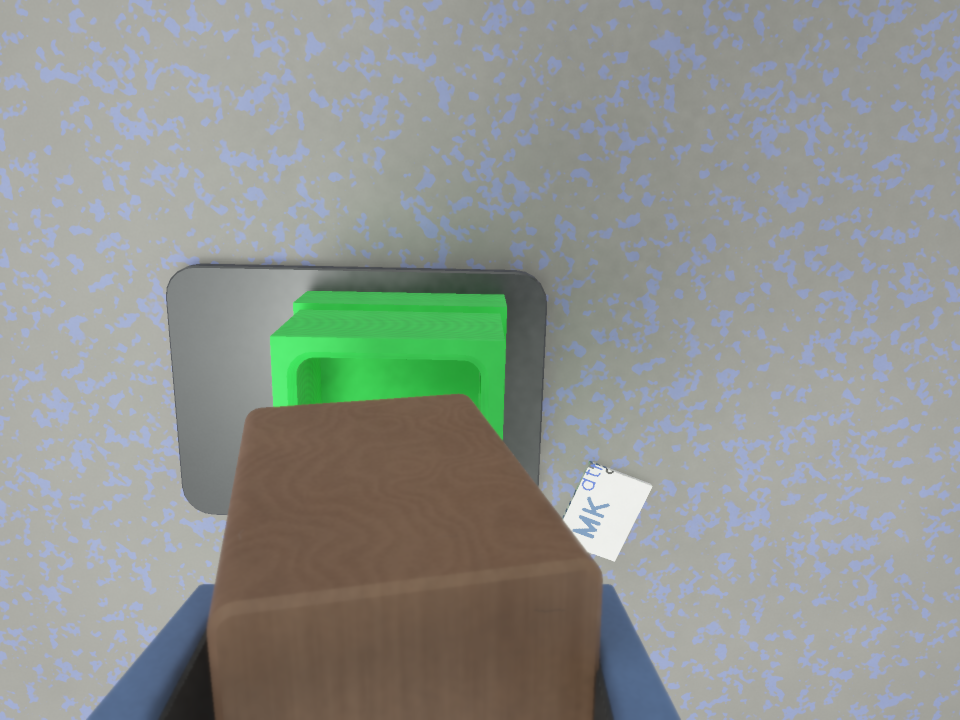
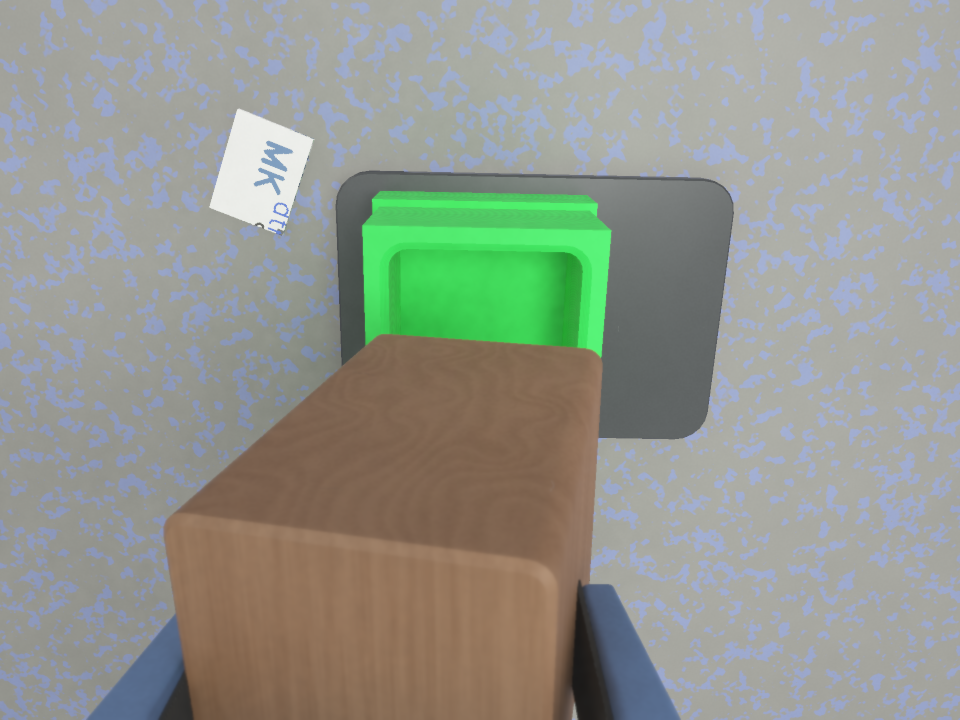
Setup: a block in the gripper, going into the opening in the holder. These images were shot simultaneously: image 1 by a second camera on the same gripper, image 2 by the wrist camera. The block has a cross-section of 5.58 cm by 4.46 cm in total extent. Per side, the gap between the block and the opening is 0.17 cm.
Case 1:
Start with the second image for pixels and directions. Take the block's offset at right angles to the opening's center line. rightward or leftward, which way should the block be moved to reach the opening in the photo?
rightward
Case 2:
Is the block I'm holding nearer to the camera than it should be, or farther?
It's farther than it should be.
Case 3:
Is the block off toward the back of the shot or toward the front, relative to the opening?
Toward the back
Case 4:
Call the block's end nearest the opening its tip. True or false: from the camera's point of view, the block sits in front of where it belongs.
False
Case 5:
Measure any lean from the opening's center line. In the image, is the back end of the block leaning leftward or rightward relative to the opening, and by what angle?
Leftward, 13°
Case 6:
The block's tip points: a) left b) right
b
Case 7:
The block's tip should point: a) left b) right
a
